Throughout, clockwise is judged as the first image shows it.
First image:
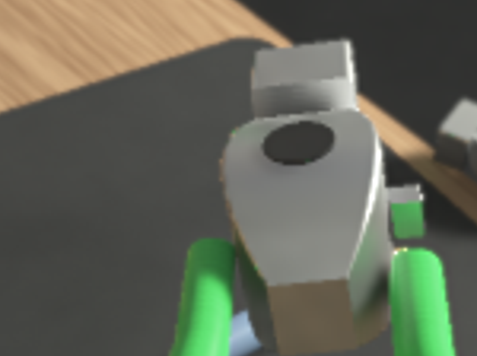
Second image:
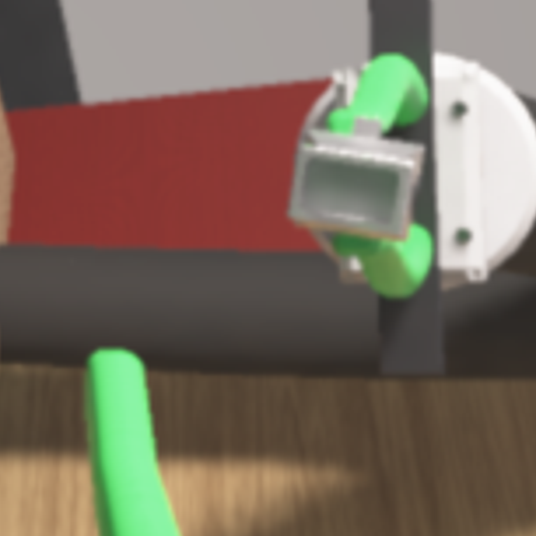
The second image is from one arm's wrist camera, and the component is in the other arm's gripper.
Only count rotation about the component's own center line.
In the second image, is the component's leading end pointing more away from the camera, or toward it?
toward

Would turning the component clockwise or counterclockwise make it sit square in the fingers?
clockwise

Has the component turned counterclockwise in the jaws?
yes
